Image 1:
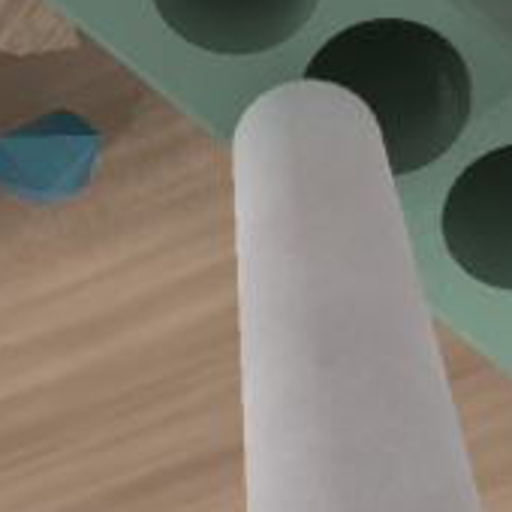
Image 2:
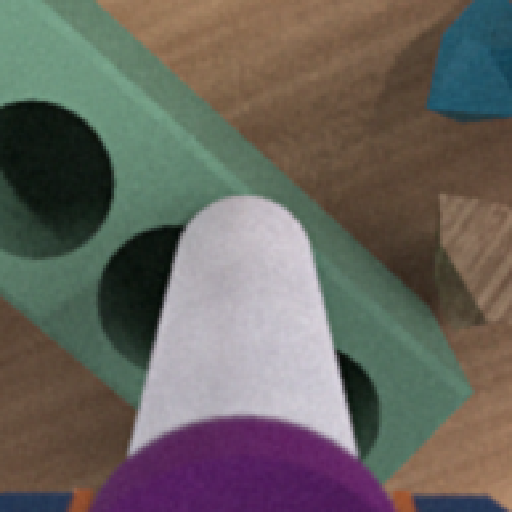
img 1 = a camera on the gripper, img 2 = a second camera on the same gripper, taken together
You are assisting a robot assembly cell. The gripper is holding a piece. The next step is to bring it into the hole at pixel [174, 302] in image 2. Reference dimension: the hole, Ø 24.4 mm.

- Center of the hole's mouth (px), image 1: (385, 98)
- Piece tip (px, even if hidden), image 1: (306, 145)
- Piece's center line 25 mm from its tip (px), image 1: (320, 233)
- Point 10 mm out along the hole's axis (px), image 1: (394, 129)
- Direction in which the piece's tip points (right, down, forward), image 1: [0.00, -0.33, 0.94]
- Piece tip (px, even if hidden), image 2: (244, 262)
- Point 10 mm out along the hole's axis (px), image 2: (171, 317)
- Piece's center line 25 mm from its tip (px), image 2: (244, 298)
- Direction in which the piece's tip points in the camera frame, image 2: [-0.01, -0.31, 0.95]
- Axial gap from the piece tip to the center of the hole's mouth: 1.1 mm
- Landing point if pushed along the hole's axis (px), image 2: (244, 260)
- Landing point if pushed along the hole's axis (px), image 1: (306, 142)
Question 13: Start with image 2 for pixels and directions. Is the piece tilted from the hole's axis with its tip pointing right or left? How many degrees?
0 degrees
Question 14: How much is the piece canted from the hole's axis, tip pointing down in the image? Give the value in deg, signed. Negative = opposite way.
0
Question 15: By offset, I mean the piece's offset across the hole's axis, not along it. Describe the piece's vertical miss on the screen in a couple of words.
Too far up
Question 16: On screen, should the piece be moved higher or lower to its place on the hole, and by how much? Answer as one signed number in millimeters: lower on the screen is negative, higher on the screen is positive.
-6.6 mm
